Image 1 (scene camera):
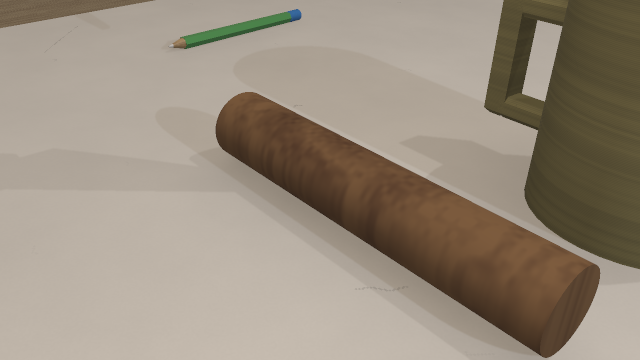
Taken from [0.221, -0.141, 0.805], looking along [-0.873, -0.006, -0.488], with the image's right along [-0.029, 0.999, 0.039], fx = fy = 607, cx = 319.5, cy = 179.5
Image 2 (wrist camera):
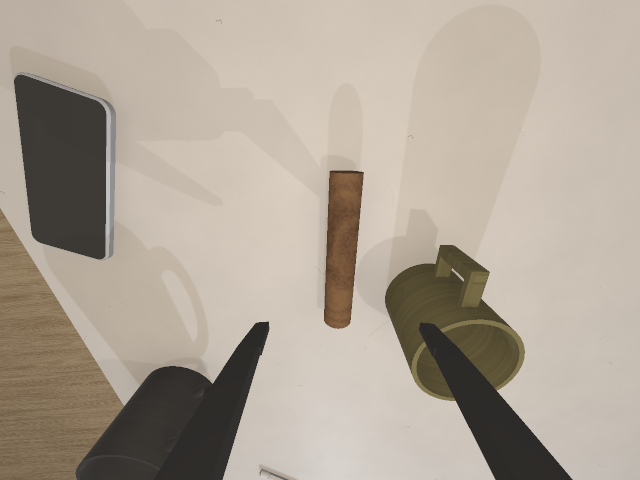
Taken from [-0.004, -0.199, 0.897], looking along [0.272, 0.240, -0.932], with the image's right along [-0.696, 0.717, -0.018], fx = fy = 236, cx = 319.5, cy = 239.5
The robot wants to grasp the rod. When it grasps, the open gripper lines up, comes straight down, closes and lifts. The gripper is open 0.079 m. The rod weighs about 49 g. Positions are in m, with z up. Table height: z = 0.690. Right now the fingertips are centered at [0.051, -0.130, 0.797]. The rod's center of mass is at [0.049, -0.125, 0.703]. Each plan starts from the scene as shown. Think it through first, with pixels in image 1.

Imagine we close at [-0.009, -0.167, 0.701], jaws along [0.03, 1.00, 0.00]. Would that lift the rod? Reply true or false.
Open fingertips: [169, 119] and [358, 131]
Their height above the table: 0.011 m
Way in: clear.
The fingers overlap it by 0.015 m from their tips.
They meet a corner or a slope.
That's too steep for friction to hold.
Answer: false

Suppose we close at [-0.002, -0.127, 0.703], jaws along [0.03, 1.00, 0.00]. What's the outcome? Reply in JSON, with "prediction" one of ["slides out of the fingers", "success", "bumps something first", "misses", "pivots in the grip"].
Open fingertips: [261, 125] and [457, 137]
Their height above the table: 0.013 m
Way in: a finger hits the rod at [249, 95].
Answer: {"prediction": "bumps something first"}
